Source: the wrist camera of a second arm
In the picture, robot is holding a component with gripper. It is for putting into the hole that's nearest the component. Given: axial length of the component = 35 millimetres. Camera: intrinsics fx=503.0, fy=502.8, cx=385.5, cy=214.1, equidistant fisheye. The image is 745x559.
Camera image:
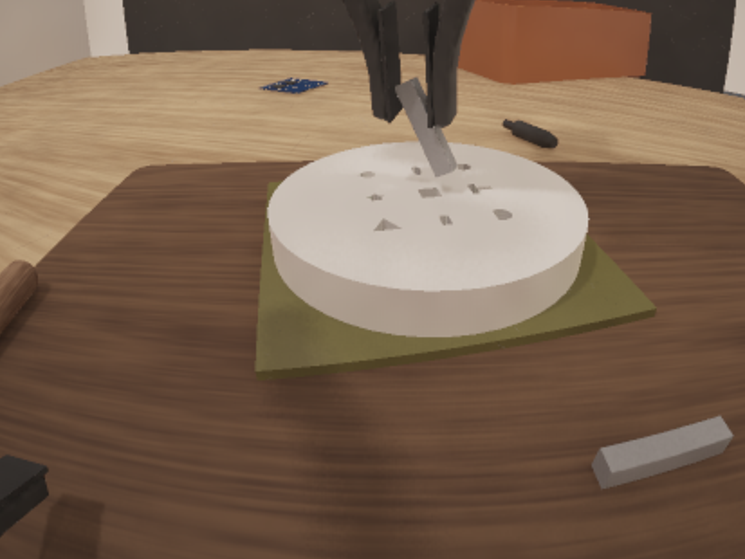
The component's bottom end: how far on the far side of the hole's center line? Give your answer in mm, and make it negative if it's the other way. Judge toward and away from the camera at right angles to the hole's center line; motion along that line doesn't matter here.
2
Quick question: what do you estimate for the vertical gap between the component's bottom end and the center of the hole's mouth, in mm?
8 mm
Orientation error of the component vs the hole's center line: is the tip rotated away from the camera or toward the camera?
toward
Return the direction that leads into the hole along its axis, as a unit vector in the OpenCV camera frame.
[0.02, 0.88, 0.47]
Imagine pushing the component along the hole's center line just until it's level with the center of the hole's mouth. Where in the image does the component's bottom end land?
(446, 191)
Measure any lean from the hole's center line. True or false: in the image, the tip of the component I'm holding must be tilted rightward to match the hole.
False
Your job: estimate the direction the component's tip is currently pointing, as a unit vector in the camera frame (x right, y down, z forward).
[0.43, 0.88, 0.22]
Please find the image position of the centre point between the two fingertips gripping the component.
(415, 118)
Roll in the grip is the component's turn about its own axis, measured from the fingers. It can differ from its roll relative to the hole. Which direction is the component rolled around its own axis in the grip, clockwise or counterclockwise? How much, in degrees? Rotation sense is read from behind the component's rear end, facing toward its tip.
Unclear from this view: somewhere between 30 deg clockwise and 12 deg counterclockwise. A closer look or another angle would help.
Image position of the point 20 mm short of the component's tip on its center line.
(423, 120)
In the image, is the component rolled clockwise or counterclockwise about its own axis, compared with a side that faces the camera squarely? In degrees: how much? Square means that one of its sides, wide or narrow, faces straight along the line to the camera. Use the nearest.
Hard to tell from this view: somewhere between 38 deg clockwise and 3 deg counterclockwise. I'd look again from closer, or from another side.
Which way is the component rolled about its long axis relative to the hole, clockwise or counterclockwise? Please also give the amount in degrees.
Can't tell exactly from this view: probably between 61 deg clockwise and 19 deg clockwise. A closer look or another angle would help.
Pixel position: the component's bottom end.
(446, 171)
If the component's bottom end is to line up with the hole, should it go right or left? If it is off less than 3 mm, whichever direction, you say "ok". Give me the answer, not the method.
left
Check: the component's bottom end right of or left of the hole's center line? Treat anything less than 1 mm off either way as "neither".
right
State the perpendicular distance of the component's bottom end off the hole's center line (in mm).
6 mm
